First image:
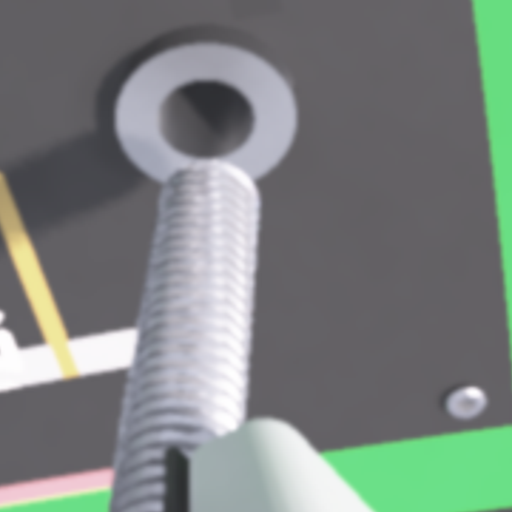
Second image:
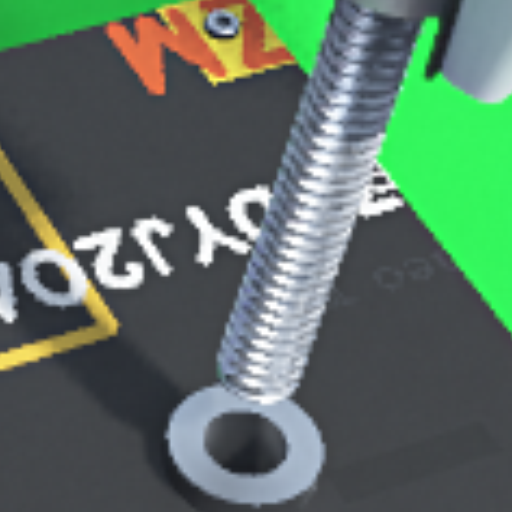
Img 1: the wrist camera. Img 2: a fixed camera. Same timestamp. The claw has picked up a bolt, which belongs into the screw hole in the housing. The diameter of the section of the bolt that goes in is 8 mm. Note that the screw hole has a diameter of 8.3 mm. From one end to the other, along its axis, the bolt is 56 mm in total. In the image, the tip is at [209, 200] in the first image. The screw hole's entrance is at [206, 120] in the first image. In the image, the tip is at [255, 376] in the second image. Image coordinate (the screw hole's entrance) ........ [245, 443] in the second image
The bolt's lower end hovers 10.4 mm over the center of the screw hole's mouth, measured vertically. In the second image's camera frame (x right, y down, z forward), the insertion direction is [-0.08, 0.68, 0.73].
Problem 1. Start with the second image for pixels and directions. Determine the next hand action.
Swing the bolt's tail end 3° to the left and 6° toward the viewer, pivoting on its tip. Move the bolt 0.7 mm to the right and 0.6 mm away from the viewer. Then guide it straight in.
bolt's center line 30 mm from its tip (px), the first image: [180, 440]
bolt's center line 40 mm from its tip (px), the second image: [368, 44]
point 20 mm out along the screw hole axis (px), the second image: [282, 306]
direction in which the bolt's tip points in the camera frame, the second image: [-0.15, 0.73, 0.66]
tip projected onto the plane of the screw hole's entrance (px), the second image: [236, 445]
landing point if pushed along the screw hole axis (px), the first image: [208, 129]
